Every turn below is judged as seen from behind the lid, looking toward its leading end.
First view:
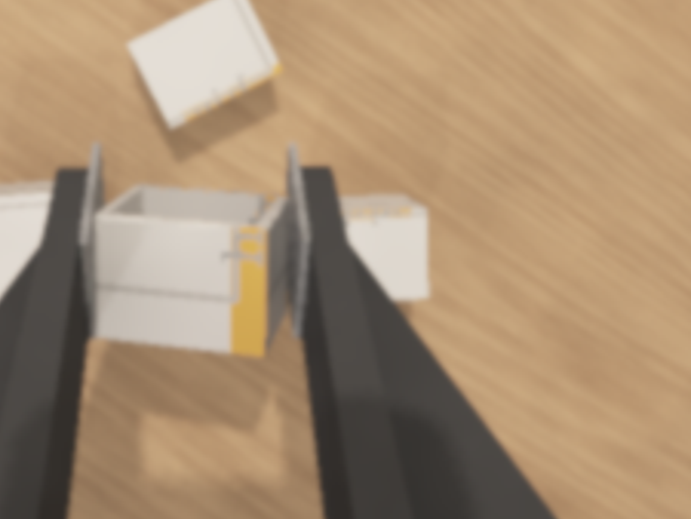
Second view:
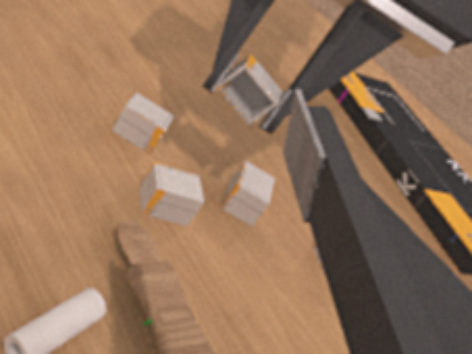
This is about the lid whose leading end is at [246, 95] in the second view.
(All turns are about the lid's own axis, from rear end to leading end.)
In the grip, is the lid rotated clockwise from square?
no
